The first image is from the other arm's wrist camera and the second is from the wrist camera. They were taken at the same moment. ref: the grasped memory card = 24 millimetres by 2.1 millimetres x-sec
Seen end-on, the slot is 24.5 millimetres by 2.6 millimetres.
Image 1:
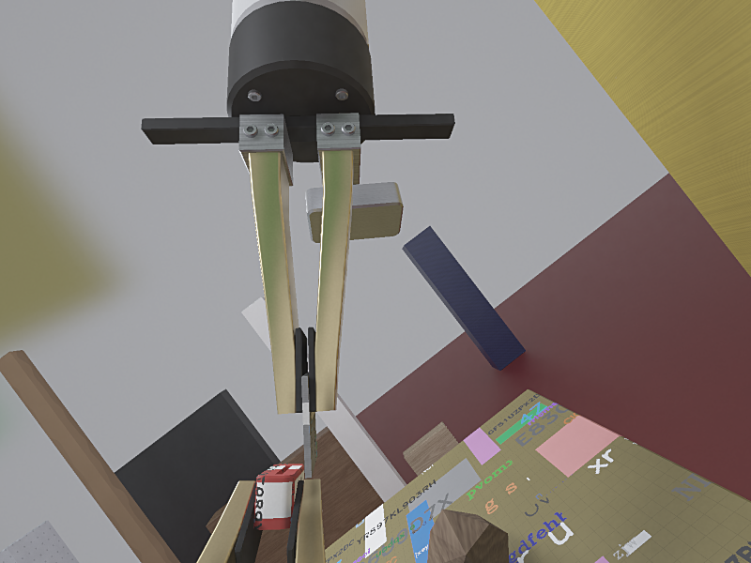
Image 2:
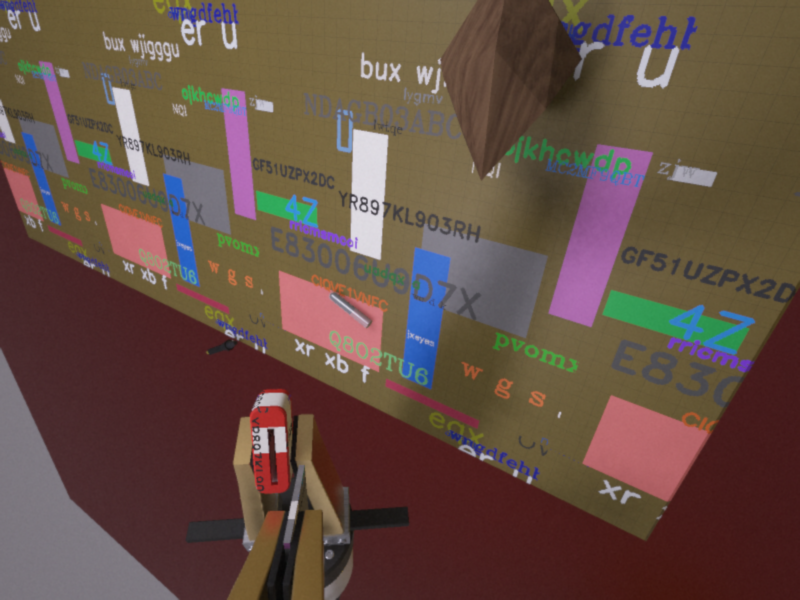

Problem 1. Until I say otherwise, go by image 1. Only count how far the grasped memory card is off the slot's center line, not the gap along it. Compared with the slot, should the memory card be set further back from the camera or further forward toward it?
Further back
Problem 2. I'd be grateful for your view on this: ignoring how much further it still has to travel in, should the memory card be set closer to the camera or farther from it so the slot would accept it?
farther
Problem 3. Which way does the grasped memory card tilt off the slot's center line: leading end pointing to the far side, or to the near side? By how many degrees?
far side, 9 degrees
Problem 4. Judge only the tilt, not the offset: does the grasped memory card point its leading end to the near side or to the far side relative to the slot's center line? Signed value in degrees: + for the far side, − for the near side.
9
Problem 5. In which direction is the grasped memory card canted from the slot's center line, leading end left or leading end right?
right
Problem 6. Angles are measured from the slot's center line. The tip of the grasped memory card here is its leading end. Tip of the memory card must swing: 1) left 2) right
1
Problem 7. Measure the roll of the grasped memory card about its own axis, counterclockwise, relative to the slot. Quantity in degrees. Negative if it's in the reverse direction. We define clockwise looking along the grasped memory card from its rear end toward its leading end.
0
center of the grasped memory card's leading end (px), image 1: (311, 466)
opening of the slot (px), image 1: (284, 469)
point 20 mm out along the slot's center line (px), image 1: (286, 414)
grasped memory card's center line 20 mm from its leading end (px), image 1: (309, 408)
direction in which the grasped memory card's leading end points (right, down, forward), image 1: [0.06, 0.99, -0.13]
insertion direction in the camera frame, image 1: [0.01, 0.95, -0.30]
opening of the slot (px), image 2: (272, 457)
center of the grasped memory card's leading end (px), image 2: (304, 488)
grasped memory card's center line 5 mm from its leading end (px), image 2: (302, 498)
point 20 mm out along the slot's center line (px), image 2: (262, 492)
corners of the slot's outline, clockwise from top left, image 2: (267, 428), (274, 428), (278, 484), (271, 485)
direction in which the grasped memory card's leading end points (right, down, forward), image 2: [-0.06, -0.42, 0.91]
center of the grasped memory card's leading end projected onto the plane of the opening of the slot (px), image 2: (304, 484)
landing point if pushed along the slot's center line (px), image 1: (311, 473)
